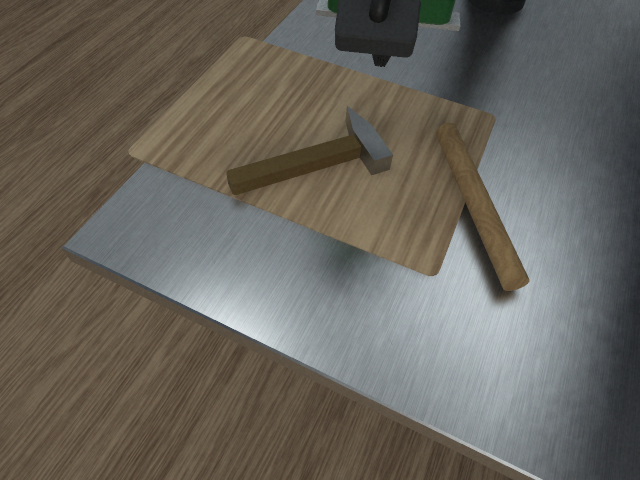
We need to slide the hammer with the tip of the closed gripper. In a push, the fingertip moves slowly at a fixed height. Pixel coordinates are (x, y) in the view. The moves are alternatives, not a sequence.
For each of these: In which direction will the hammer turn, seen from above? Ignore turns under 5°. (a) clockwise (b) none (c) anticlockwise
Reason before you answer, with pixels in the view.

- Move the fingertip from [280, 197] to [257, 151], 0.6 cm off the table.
Center of mass: [360, 145]
Looking along the push, its line passes 10.8 cm left of the center of mass.
Pushing on the left turns it clockwise.
Answer: a

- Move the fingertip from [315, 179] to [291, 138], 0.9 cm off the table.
Center of mass: [360, 145]
Looking along the push, its line passes 6.5 cm left of the center of mass.
Pushing on the left turns it clockwise.
Answer: a

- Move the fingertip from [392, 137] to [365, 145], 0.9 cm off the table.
Center of mass: [360, 145]
The line of the push goes through the center of mass.
That leaves almost no lever to turn it.
Answer: b

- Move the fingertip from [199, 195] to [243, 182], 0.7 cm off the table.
Center of mass: [360, 145]
The line of the push goes through the center of mass.
That leaves almost no lever to turn it.
Answer: b

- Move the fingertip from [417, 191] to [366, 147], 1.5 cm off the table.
Center of mass: [360, 145]
Looking along the push, its line passes 0.1 cm right of the center of mass.
That leaves almost no lever to turn it.
Answer: b
